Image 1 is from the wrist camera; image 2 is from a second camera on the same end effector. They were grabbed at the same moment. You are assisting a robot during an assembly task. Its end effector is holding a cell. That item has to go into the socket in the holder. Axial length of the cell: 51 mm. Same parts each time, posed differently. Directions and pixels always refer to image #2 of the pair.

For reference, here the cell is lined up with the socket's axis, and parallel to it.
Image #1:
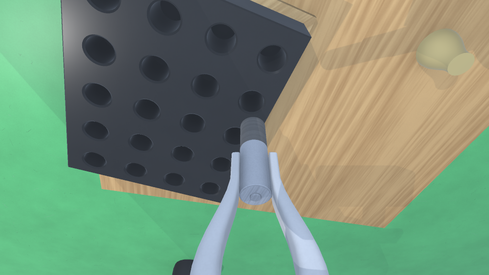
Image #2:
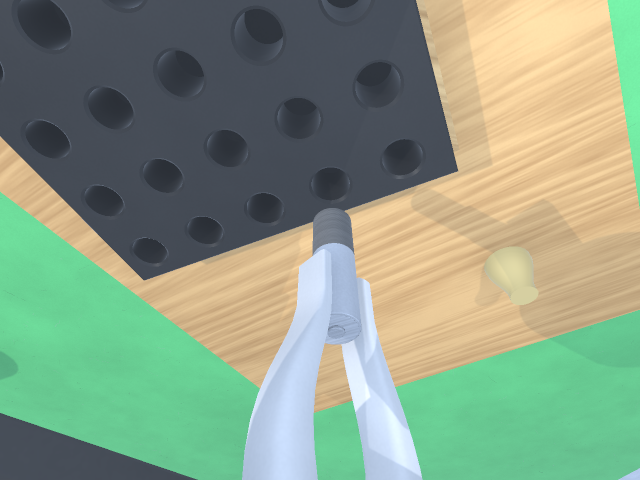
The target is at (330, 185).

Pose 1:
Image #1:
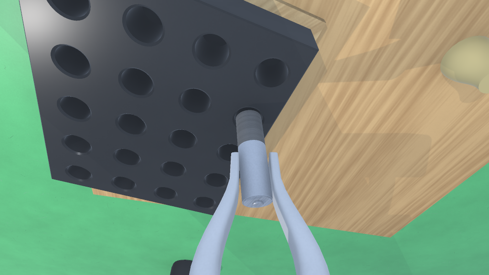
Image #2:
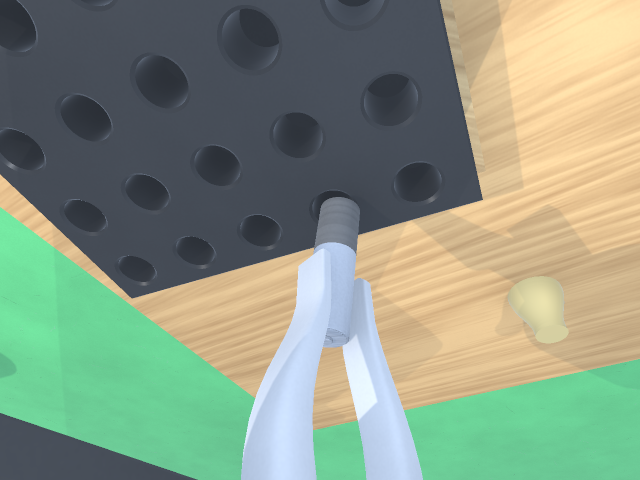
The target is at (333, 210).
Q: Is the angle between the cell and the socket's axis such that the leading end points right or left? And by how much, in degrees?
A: Right, 3°

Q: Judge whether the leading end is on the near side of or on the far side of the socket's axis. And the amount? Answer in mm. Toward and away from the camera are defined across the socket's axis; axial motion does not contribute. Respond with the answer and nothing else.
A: Near side, 2.4 mm

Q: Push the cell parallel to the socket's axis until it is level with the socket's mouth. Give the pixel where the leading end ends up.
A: (340, 205)

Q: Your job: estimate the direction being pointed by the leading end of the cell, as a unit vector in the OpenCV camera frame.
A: [0.12, -0.79, 0.60]

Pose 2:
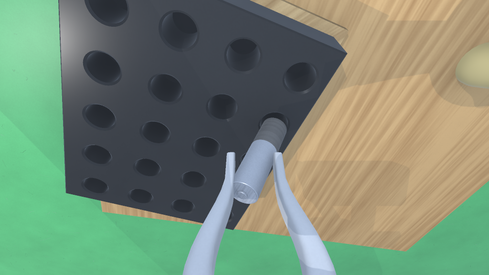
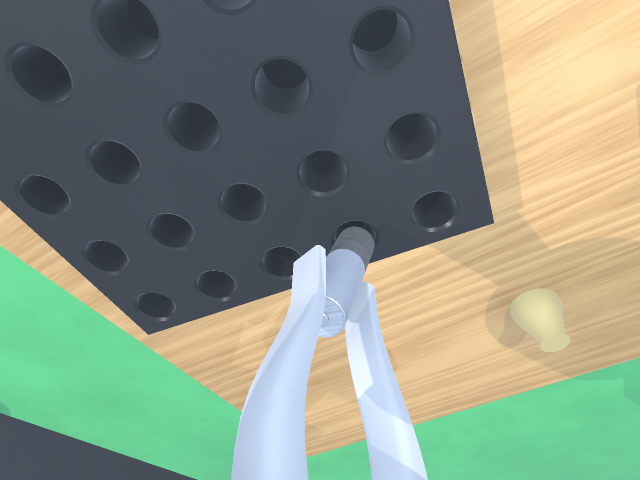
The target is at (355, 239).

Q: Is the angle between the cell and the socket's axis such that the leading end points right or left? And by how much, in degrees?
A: Right, 14°

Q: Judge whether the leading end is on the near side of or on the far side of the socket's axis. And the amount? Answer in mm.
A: 0.0 mm

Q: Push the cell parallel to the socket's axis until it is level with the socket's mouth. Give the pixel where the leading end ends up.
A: (355, 239)

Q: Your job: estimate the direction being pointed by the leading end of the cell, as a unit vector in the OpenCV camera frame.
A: [0.28, -0.40, 0.87]

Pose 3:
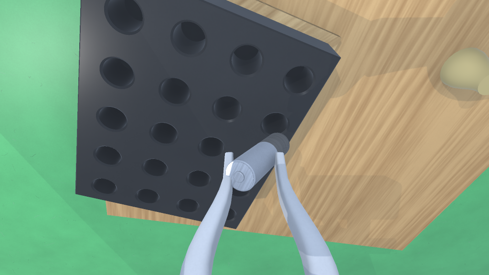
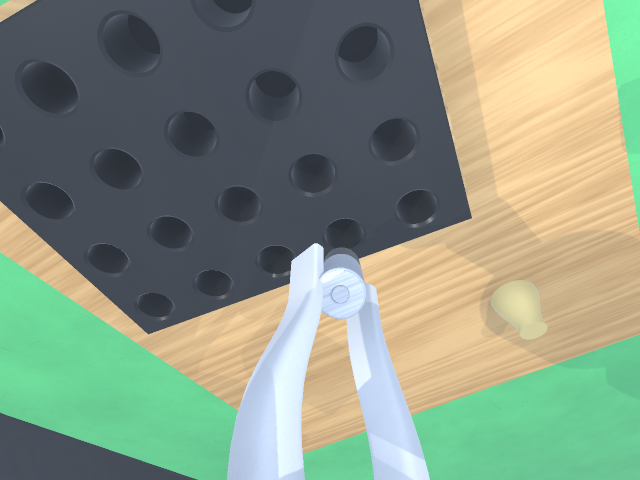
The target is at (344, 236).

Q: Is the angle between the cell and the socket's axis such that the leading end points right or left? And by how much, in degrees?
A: Right, 1°

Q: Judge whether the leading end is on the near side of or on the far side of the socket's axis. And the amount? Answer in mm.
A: Far side, 2.6 mm

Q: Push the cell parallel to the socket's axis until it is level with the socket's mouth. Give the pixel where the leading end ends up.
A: (338, 242)

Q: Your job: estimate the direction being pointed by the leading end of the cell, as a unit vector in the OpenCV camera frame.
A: [0.06, -0.09, 0.99]

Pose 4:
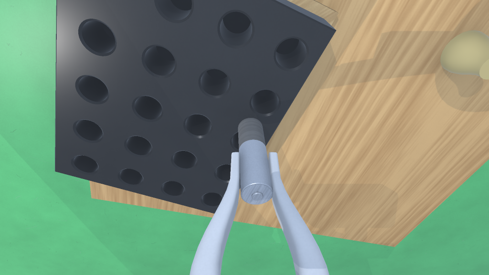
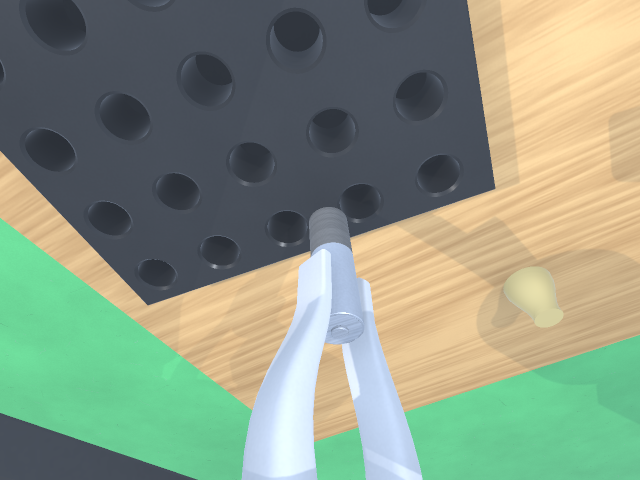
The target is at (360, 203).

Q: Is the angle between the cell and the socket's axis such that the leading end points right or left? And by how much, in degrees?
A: 0°

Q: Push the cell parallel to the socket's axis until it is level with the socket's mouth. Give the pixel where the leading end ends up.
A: (326, 205)

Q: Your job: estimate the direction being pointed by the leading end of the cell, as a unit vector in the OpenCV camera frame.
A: [-0.05, -0.64, 0.77]
